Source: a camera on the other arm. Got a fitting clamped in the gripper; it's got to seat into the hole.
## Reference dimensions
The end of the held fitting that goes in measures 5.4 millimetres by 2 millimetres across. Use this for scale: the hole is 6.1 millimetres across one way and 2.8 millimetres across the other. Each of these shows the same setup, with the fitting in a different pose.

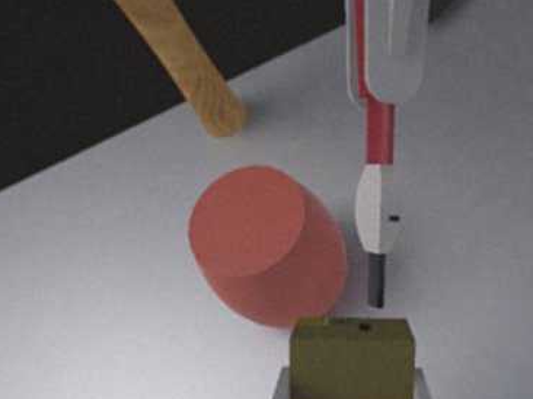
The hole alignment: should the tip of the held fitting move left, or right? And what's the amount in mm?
left, 2.3 mm
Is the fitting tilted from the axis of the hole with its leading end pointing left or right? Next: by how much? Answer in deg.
0°
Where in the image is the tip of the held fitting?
(375, 306)
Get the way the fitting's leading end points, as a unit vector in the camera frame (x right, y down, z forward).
[-0.01, 0.97, 0.26]

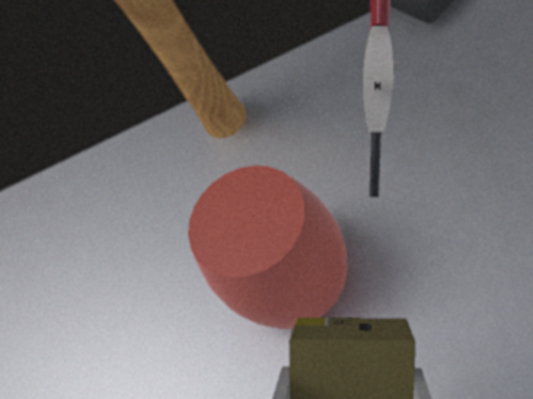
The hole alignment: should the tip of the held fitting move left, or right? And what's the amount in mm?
left, 1.3 mm
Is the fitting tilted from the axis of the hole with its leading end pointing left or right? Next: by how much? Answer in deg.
left, 1°
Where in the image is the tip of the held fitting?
(374, 196)
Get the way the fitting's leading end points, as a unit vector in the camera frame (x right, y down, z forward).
[-0.02, 0.97, 0.26]

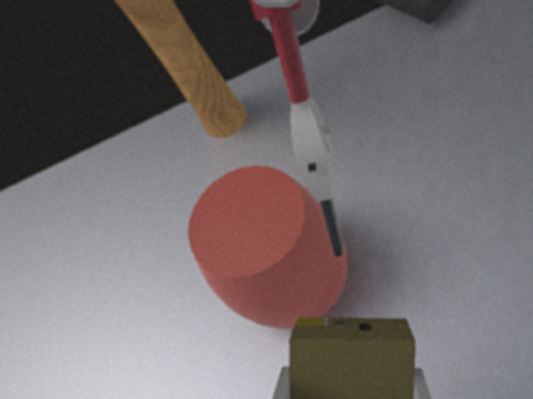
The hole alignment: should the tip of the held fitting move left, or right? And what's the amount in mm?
right, 5.7 mm
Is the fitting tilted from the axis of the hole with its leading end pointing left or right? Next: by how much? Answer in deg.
right, 13°
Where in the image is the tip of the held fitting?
(339, 251)
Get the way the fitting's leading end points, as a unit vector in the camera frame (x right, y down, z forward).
[0.22, 0.83, 0.52]

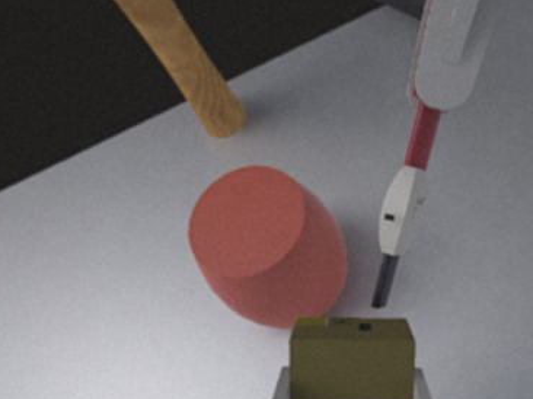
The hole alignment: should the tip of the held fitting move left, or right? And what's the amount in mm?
left, 2.9 mm
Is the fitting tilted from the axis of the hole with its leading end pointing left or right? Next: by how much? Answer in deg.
left, 13°
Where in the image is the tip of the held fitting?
(378, 306)
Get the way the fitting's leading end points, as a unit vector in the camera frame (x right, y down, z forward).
[-0.23, 0.94, 0.26]

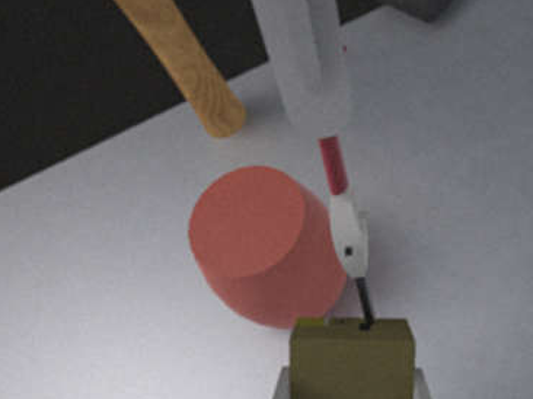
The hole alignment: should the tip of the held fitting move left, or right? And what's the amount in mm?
left, 1.2 mm
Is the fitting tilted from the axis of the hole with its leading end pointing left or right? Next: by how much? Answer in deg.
right, 12°
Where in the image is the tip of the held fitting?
(370, 319)
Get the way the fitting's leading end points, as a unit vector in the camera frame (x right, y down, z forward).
[0.22, 0.83, 0.52]

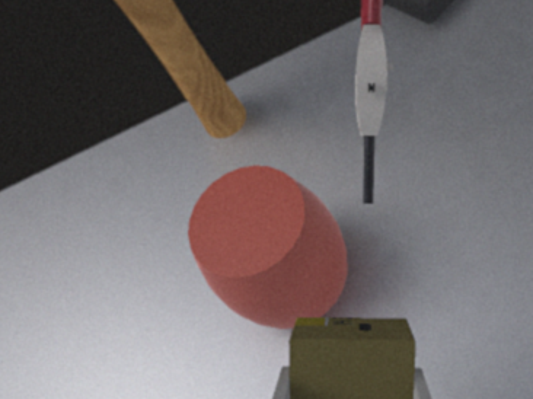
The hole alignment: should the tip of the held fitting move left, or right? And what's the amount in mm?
left, 0.1 mm
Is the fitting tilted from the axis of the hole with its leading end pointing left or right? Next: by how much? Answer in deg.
0°
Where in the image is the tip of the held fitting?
(368, 203)
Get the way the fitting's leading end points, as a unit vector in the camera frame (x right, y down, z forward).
[-0.01, 0.97, 0.26]

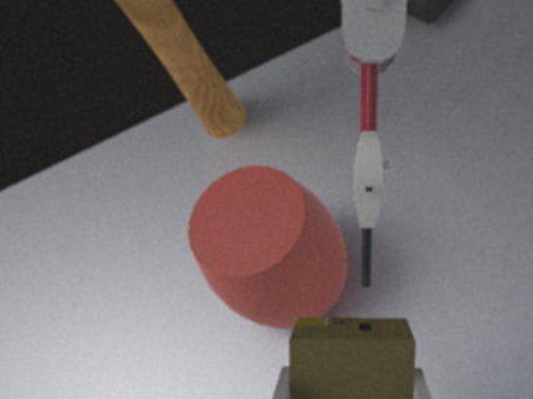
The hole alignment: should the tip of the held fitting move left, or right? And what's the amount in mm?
0.0 mm
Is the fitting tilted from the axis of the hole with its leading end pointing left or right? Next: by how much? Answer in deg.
0°
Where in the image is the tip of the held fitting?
(365, 285)
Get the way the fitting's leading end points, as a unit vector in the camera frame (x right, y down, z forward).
[-0.01, 0.97, 0.26]

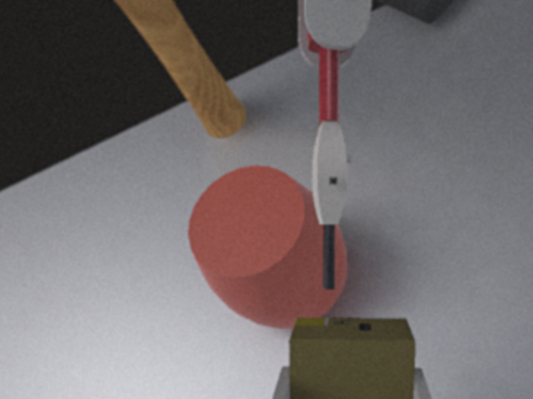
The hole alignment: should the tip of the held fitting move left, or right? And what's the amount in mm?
right, 7.6 mm
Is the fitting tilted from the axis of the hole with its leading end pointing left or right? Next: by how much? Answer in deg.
0°
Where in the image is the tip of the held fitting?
(328, 287)
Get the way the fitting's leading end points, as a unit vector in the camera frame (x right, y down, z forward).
[-0.01, 0.98, 0.17]
